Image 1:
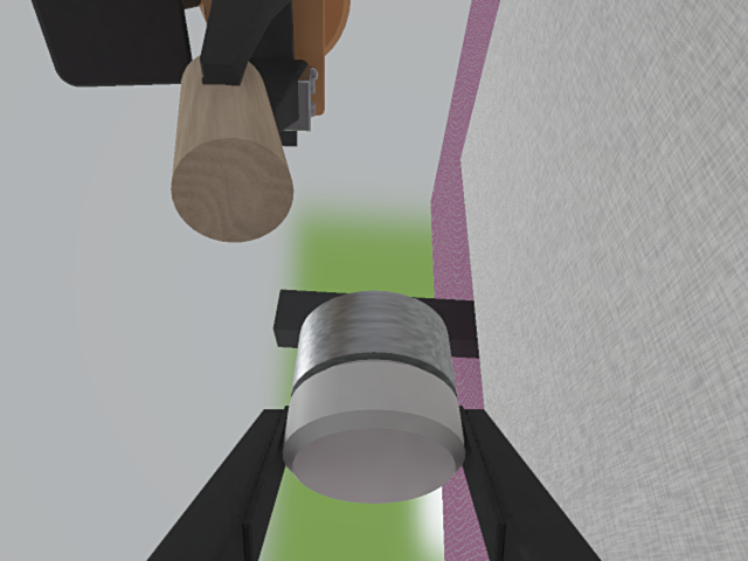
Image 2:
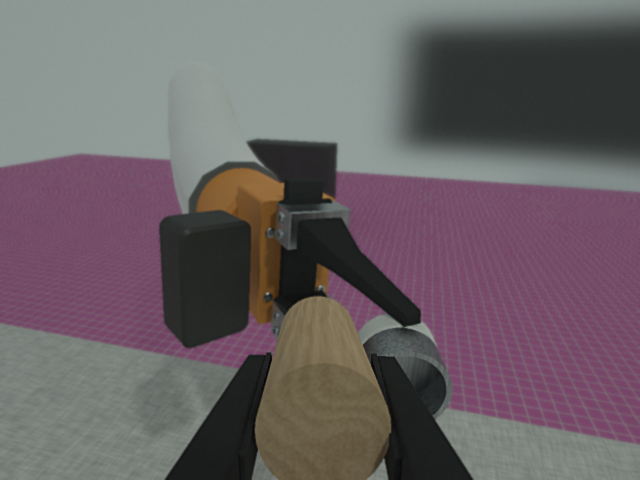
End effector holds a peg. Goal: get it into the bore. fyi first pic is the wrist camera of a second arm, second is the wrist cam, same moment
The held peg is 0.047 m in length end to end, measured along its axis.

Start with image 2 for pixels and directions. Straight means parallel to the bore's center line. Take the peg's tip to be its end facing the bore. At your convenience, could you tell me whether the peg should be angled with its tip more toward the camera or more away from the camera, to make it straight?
Toward
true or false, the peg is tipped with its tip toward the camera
false
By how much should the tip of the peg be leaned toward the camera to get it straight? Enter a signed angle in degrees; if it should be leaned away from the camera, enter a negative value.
14.7°
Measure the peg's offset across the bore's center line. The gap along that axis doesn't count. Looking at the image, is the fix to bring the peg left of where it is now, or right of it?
The fix is to bring it right.
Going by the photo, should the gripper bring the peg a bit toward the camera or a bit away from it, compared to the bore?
A bit away from the camera, 27 mm.
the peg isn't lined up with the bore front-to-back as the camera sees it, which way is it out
forward, toward the camera
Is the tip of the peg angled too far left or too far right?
Too far left
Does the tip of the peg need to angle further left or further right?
Further right
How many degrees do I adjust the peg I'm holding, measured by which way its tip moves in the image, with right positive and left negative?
5.1°
